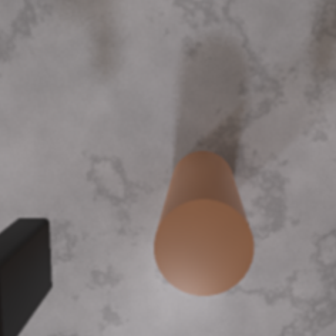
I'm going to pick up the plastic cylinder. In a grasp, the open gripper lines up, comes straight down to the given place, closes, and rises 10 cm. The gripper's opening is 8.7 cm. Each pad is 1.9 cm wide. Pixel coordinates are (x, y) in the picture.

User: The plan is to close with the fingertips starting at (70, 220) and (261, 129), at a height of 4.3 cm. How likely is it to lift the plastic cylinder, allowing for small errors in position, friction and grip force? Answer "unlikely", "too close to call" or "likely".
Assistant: too close to call
